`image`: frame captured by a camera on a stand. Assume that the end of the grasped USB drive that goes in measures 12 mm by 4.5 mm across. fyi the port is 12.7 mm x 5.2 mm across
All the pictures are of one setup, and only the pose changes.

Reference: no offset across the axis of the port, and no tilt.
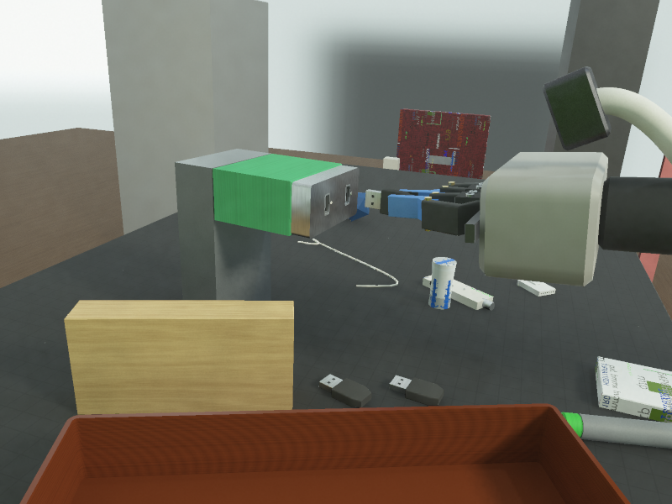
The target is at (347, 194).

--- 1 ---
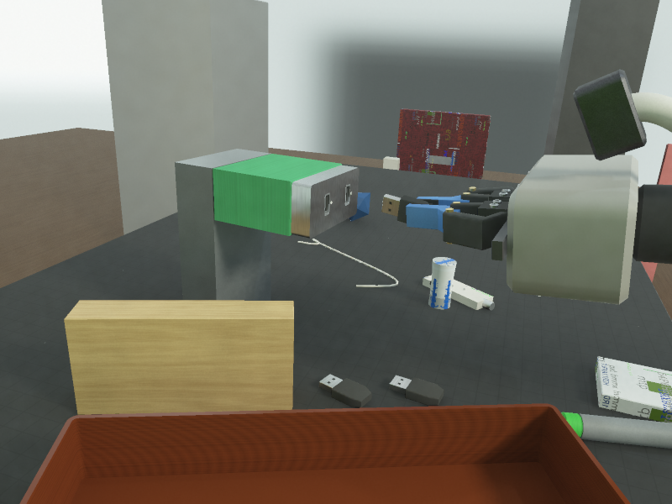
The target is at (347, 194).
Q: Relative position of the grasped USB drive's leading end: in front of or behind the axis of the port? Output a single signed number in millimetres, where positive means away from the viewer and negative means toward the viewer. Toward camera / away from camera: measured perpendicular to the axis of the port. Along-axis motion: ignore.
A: -10.8
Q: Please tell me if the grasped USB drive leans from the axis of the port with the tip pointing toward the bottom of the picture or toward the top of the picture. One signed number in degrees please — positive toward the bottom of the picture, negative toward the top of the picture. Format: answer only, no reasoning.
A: -6
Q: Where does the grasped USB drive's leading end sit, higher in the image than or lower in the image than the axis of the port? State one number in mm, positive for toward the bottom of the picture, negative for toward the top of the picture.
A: 1.2
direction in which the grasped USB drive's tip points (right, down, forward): [-0.89, -0.30, 0.33]

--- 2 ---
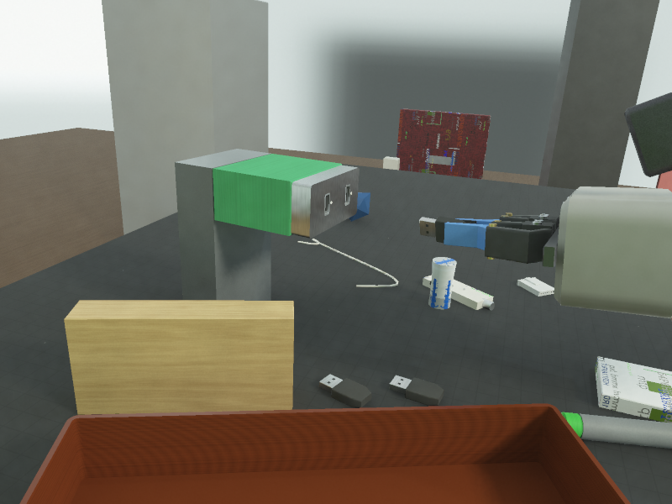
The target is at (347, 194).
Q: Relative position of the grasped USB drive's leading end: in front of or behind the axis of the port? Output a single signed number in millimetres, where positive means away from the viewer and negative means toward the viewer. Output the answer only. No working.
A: 4.8
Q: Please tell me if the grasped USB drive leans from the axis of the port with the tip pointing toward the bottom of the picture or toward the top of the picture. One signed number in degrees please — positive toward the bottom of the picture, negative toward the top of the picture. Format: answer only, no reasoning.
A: 0
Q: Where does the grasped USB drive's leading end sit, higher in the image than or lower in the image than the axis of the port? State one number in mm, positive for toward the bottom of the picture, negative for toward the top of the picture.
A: 12.3
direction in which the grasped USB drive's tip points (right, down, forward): [-0.85, -0.19, 0.49]

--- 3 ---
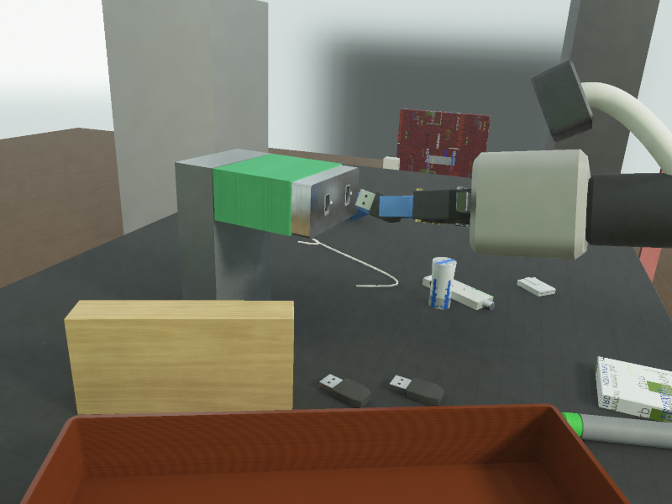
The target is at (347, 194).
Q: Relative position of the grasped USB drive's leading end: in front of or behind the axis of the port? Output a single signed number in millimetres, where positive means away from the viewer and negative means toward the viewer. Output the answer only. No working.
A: 2.3
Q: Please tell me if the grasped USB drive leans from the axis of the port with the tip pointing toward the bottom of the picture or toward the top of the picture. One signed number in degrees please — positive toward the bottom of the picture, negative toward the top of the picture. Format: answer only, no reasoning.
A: -11
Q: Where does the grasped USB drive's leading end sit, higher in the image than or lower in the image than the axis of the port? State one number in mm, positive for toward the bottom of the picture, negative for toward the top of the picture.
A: 0.2
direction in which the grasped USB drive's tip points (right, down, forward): [-0.86, -0.38, 0.36]

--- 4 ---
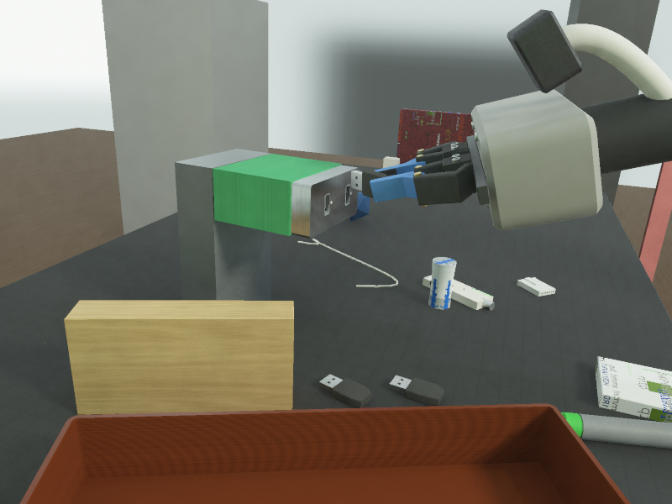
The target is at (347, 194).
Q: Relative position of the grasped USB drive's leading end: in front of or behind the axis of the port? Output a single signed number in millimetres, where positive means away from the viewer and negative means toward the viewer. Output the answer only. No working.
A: -2.7
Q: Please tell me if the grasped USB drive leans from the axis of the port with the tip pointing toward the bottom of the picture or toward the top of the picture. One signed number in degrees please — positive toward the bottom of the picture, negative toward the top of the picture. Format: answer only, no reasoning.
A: -5
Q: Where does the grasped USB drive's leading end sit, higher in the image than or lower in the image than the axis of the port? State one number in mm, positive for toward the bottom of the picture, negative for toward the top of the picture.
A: -11.6
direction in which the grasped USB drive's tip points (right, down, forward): [-0.68, -0.28, 0.68]

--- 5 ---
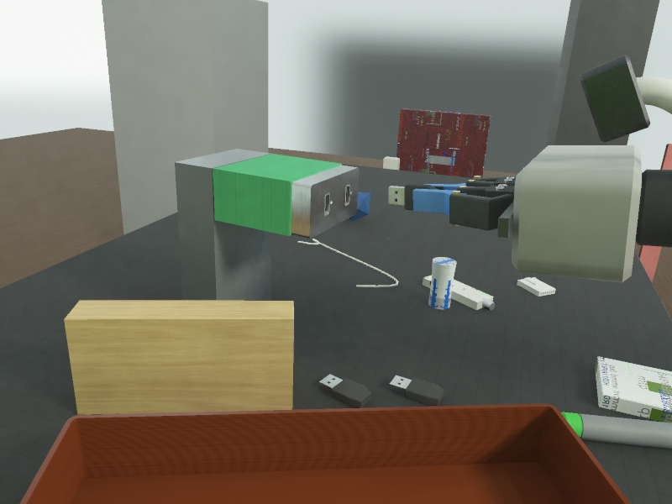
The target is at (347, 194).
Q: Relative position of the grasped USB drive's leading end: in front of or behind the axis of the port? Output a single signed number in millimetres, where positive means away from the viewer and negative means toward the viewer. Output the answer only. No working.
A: -1.1
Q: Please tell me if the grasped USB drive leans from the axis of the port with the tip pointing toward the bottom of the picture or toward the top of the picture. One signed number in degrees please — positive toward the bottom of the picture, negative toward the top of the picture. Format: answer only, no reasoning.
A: 4
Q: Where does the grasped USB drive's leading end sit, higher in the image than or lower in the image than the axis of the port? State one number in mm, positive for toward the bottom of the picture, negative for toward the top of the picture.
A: -4.8
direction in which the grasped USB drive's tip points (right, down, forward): [-0.89, -0.13, 0.44]

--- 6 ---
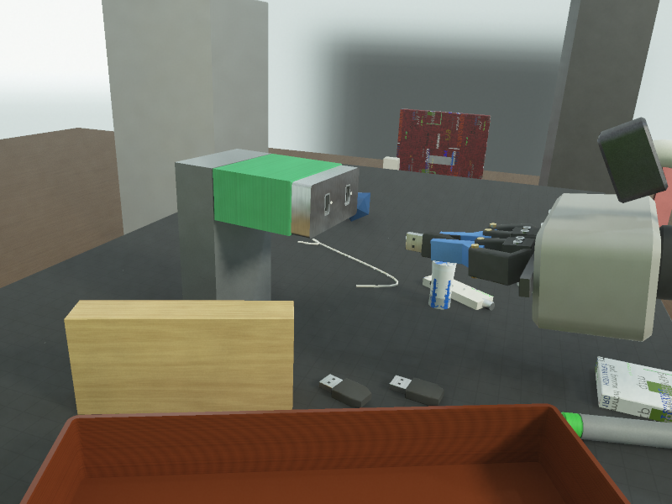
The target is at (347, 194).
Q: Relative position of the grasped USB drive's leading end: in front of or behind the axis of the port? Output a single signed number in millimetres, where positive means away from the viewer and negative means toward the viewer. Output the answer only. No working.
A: 9.0
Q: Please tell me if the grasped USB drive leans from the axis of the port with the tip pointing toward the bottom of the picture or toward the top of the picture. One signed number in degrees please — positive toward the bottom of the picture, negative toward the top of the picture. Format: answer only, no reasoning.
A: 1
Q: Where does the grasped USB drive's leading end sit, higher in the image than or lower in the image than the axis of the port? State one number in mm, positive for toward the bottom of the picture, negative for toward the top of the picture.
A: 24.0
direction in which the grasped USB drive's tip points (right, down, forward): [-0.88, -0.18, 0.43]

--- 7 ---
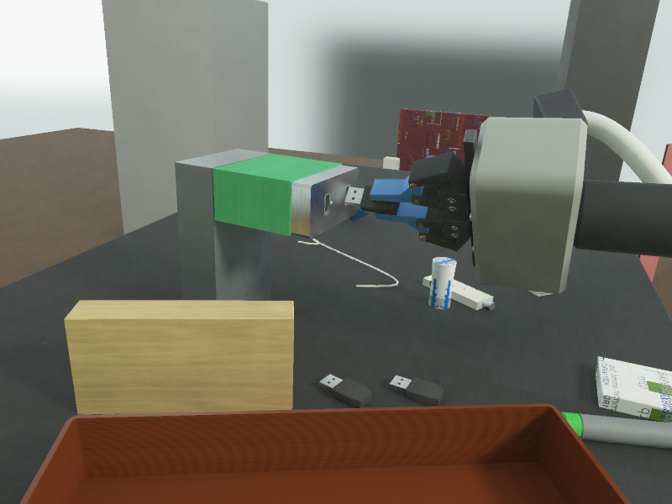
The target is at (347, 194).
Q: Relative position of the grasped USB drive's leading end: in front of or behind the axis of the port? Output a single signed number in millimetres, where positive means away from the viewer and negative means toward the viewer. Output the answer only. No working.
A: -2.5
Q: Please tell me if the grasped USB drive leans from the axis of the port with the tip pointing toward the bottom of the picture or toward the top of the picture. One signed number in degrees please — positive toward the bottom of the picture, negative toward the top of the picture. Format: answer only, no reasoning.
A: 1
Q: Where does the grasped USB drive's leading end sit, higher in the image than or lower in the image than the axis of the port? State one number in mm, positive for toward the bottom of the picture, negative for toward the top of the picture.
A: 0.4
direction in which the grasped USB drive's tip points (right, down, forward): [-0.93, -0.17, 0.33]
